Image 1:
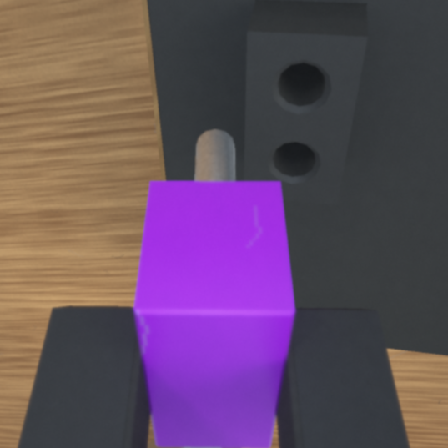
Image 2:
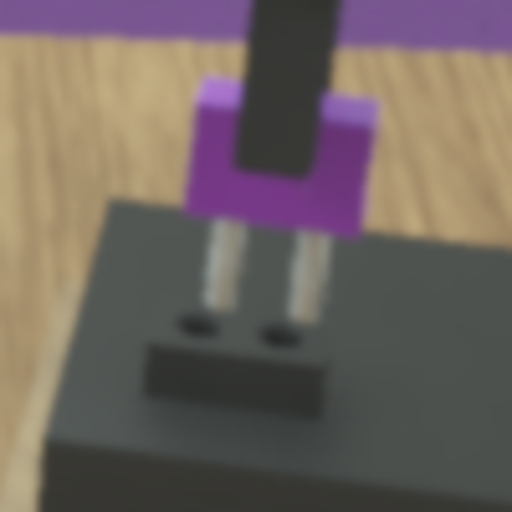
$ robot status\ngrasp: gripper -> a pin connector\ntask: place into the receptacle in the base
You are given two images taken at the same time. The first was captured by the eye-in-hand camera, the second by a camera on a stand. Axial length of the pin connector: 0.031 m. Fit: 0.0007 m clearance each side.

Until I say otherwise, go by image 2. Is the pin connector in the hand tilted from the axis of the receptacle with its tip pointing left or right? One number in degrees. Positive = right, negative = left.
-1
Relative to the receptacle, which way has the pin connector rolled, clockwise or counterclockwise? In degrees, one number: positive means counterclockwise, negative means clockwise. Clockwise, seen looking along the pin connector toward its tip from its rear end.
-2
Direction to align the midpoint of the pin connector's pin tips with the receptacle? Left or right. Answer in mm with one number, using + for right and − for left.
-2.8
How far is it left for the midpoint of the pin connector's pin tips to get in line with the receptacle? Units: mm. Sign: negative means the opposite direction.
+2.8
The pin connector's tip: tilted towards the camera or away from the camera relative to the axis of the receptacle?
Towards
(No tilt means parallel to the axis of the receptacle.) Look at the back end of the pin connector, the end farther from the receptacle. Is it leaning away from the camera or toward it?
Away
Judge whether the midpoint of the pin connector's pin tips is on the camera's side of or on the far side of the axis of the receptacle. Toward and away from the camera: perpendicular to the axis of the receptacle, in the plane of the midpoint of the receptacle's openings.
Camera's side
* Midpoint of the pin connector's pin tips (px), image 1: (215, 182)
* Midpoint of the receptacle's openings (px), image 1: (297, 127)
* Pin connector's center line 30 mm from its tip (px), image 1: (213, 378)
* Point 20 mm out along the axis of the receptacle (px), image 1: (286, 226)
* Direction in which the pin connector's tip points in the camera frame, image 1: [0.02, -0.74, 0.67]
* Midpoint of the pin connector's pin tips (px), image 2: (263, 309)
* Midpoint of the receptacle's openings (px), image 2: (241, 330)
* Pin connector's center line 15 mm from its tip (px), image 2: (275, 211)
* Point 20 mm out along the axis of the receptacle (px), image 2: (254, 210)
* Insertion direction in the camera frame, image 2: [-0.05, 0.89, 0.45]
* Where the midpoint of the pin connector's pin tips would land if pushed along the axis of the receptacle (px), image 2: (256, 367)
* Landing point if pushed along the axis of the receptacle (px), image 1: (225, 141)
